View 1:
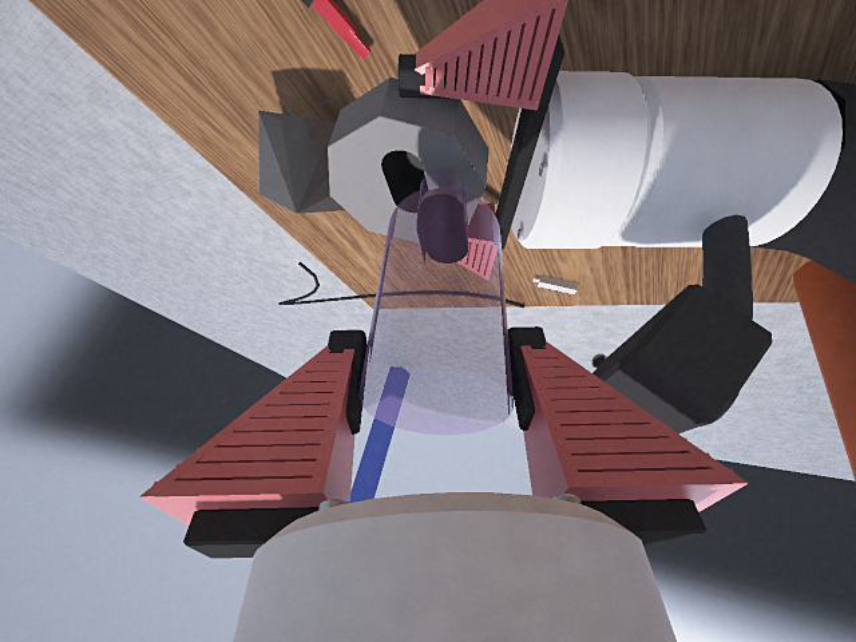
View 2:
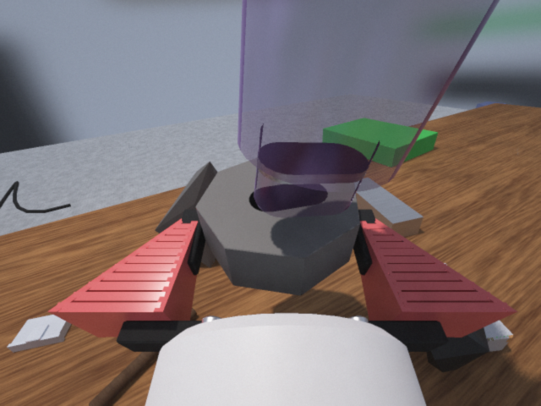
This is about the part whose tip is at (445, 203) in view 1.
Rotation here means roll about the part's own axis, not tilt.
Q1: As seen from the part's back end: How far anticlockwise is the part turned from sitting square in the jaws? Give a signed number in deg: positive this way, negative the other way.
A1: 9
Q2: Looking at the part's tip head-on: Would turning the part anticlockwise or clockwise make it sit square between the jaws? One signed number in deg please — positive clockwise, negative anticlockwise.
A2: -9
